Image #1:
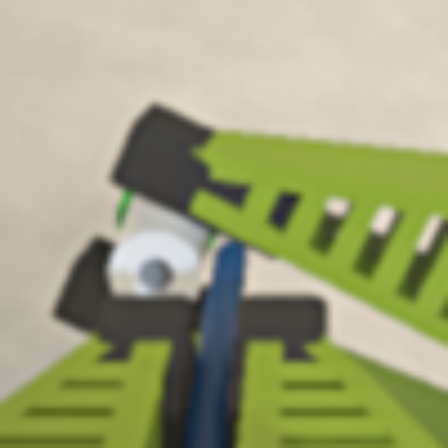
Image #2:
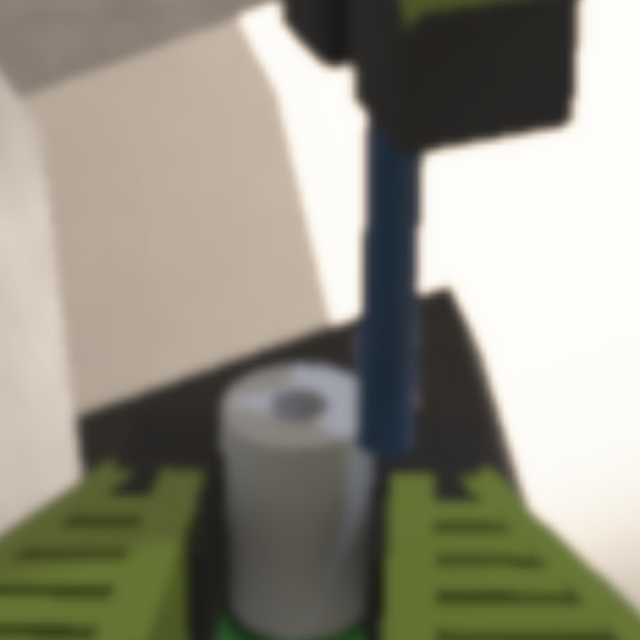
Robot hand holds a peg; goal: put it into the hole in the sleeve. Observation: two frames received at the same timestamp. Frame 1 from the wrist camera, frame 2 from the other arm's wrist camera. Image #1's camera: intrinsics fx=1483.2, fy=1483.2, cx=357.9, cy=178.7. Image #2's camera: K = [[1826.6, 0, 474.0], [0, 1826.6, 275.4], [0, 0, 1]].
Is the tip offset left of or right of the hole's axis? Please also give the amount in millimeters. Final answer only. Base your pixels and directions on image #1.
9.2 mm right

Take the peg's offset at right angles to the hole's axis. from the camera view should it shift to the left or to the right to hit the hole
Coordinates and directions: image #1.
to the left

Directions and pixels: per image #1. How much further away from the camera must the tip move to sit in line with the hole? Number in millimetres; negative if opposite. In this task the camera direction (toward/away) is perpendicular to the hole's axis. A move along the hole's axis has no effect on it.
+5.2

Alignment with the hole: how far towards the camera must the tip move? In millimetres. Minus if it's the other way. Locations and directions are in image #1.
-5.2

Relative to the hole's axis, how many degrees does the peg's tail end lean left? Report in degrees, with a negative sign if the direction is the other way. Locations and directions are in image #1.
+0.3

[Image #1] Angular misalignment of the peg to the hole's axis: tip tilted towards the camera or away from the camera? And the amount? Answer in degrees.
1.2° away
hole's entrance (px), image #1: [156, 274]
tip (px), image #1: [230, 257]
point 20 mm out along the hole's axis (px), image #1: [140, 342]
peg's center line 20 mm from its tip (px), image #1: [222, 321]
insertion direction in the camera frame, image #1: [-0.03, -0.35, 0.94]
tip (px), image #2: [383, 440]
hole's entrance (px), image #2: [297, 405]
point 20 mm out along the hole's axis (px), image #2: [294, 186]
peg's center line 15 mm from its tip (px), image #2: [390, 270]
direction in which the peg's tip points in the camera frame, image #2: [-0.05, 0.87, 0.49]
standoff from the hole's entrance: 2.1 mm
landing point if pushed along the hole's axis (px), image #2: [383, 462]
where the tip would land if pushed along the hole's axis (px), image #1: [231, 251]
